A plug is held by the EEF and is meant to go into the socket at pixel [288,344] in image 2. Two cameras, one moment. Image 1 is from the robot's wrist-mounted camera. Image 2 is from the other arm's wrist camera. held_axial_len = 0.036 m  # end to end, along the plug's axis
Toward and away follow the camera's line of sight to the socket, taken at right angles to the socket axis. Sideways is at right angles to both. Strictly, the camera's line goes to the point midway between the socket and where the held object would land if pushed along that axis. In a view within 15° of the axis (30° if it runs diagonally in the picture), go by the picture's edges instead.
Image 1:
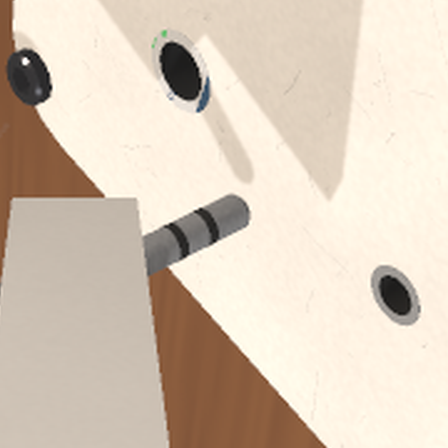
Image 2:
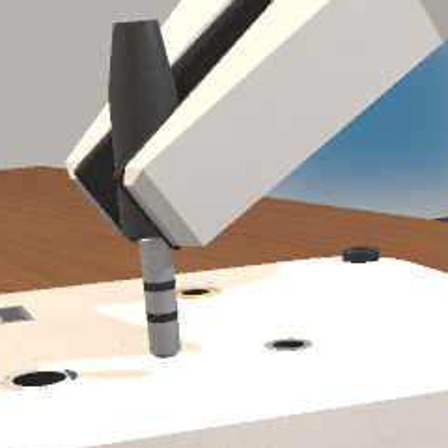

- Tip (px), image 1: (241, 208)
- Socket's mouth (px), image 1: (395, 295)
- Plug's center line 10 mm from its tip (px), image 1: (157, 250)
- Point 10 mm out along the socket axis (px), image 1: (314, 344)
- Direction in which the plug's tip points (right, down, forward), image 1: [0.81, -0.35, 0.46]
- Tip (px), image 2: (165, 354)
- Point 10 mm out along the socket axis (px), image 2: (285, 263)
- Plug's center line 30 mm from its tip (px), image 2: (140, 82)
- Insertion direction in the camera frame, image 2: [0.06, 0.98, 0.21]
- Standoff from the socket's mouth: 2 mm
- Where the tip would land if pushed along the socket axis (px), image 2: (167, 373)
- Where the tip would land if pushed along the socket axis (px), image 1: (258, 199)
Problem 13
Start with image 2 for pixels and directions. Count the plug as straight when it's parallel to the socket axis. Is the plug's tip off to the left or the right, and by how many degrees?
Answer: The right, 2°
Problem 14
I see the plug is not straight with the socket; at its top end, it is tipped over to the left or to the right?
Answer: It is tipped to the left.
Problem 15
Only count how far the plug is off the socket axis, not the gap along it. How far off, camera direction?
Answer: 10 mm too close to the camera.
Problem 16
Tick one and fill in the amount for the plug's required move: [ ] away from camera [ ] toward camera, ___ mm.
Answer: Away from camera, 10 mm
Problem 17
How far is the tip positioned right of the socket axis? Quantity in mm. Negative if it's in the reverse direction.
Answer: -14
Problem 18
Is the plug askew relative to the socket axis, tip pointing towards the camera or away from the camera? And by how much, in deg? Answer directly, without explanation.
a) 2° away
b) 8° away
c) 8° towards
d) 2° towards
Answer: a
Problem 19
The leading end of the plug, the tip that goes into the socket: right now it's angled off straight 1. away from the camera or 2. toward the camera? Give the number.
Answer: 1
